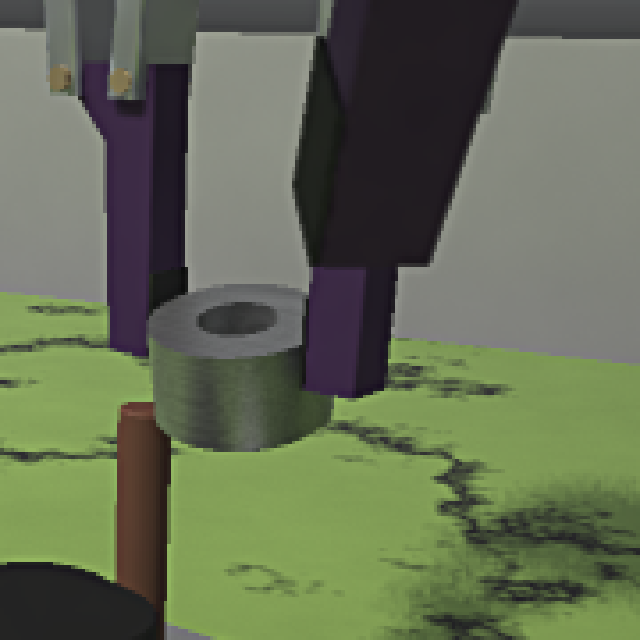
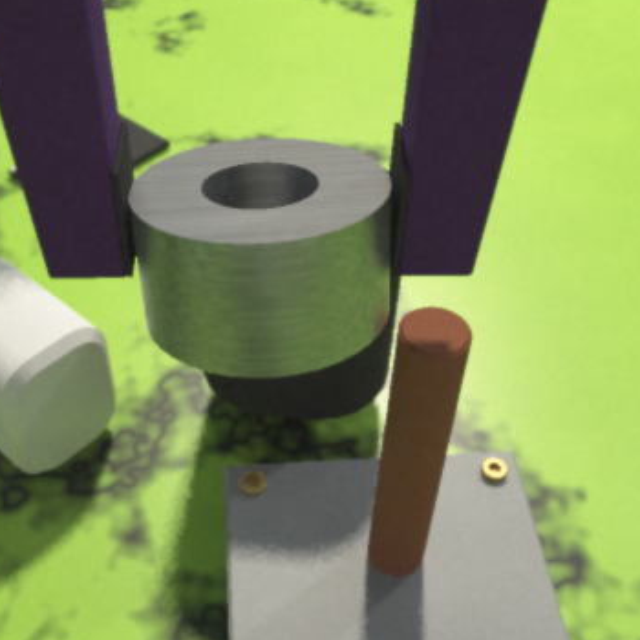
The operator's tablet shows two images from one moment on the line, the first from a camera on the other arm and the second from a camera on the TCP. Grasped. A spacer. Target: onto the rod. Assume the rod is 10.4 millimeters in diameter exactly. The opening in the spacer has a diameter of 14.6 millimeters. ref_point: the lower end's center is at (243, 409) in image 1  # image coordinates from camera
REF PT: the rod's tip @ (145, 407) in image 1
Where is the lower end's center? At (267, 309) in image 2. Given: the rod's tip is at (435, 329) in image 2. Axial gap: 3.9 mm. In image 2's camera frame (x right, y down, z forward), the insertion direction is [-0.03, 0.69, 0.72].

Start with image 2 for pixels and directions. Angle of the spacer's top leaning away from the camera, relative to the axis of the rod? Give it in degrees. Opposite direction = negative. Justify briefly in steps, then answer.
If it were straight, the spacer would be seen about 46° from end-on
It's seen about 59° from end-on
Its top leans 59 - 46 = 13° farther from the camera, so its lower end points closer to the camera
So: 13
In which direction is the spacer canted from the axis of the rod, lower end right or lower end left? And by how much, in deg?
right, 4°
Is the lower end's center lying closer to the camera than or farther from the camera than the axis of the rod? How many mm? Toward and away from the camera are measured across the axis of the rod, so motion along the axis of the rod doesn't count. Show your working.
Image 2: lower end at (267, 309), rod at (435, 329)
Image 1: lower end at (243, 409), rod at (145, 407)
Let g be the gap along the axis, d the offset away from image 2's camera, and s the offset to the right in image 2
s ≈ -23.0 mm
In image 2 it looks -1.3 mm out along the axis: 0.71 g + 0.7 d + 0.09 s = -1.3
In image 1 it looks 0.0 mm out along the axis: 0.97 g - 0.18 d + 0.19 s = 0.0
Solving: g = 4.0 mm, d = -2.9 mm
So: closer, 2.9 mm
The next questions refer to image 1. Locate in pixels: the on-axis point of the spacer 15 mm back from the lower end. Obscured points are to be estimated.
(239, 334)
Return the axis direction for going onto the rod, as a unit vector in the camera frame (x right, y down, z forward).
[-0.02, 0.97, 0.23]
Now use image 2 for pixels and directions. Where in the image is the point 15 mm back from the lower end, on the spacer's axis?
(261, 207)
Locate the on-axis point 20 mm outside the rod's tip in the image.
(456, 215)
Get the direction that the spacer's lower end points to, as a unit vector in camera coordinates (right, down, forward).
[0.03, 0.84, 0.54]
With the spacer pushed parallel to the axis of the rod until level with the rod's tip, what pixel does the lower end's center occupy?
(268, 330)
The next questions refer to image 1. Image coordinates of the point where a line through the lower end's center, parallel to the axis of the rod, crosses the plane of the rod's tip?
(243, 430)
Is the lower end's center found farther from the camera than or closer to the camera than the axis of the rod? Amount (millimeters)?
closer, 14.0 mm
